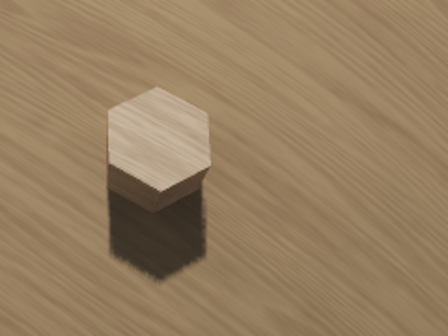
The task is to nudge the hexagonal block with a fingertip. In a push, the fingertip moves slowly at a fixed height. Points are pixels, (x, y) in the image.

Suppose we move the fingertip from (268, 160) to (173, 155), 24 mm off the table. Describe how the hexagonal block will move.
It slides, and turns clockwise by about 25° (seen from above).

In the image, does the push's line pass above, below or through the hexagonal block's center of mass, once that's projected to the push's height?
Below it

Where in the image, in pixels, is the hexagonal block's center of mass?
(155, 151)
